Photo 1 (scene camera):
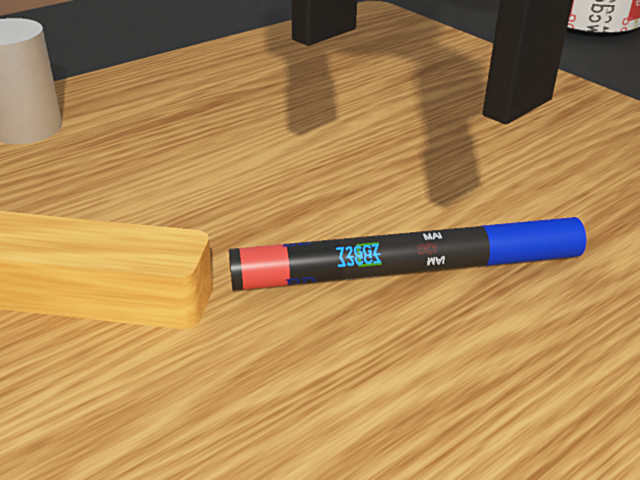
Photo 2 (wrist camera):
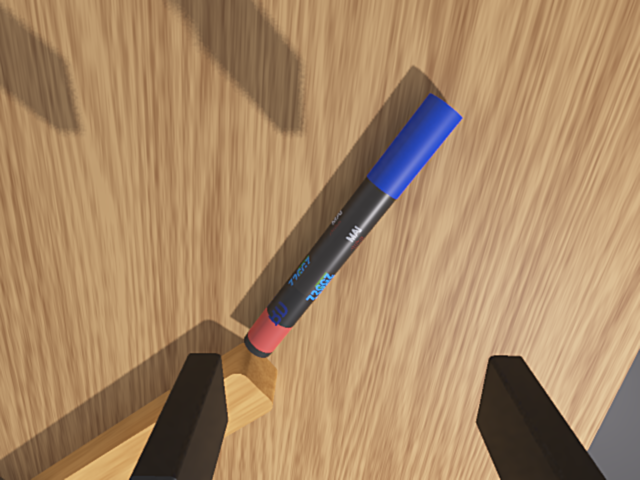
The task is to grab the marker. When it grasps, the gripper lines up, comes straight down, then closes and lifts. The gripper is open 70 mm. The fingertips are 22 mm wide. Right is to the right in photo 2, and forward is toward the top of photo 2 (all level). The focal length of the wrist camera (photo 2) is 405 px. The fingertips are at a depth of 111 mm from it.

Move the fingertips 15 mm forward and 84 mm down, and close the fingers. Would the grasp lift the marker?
Yes

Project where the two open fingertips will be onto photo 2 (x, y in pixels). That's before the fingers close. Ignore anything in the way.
[263, 227] and [419, 227]

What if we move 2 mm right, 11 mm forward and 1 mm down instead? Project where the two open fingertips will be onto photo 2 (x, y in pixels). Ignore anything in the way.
[229, 352] and [493, 354]

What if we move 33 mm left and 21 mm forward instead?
[88, 325] and [362, 327]
